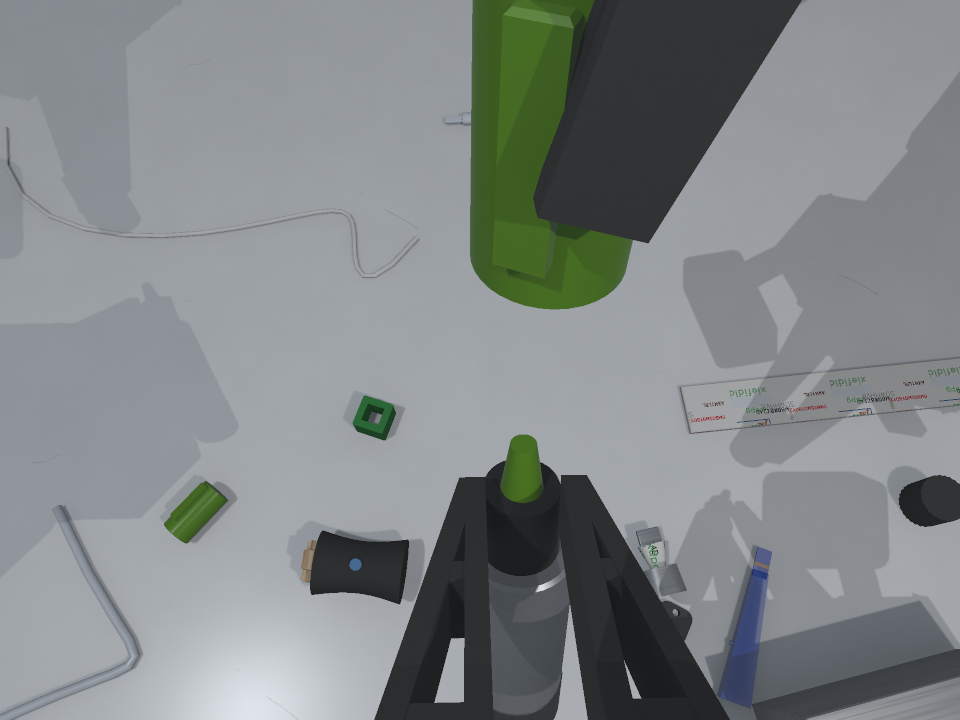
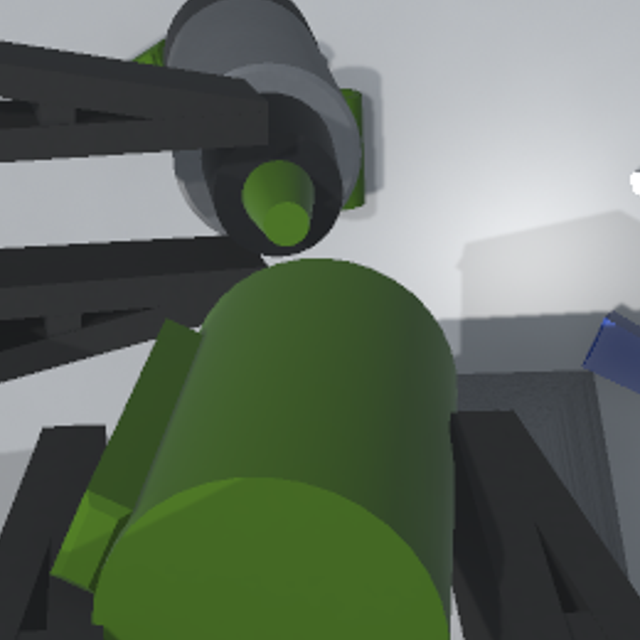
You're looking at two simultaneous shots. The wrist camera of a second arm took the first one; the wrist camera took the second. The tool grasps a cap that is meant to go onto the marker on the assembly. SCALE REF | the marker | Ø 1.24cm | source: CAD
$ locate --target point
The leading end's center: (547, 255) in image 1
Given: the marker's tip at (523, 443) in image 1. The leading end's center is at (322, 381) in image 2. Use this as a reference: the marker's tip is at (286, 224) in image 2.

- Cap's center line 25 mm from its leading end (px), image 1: (575, 27)
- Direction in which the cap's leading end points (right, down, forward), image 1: [-0.02, 0.65, 0.76]
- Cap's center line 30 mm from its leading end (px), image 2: (270, 626)
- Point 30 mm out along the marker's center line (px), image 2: (324, 359)
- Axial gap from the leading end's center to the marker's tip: 29 mm
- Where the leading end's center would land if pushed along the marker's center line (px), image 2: (285, 246)
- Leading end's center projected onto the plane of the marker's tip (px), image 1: (537, 443)
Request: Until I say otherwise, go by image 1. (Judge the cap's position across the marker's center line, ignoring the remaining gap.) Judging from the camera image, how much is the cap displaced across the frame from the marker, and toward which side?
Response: 2 mm toward the right
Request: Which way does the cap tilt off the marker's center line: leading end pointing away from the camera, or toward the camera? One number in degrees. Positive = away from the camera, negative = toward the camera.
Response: 10.4
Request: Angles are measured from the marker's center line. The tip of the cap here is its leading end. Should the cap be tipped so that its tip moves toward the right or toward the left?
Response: Its tip should move toward the right.
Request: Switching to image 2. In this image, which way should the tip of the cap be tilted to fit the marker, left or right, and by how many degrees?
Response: Left, 10.6 degrees
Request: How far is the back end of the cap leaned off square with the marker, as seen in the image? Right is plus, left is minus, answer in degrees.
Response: -10.6°
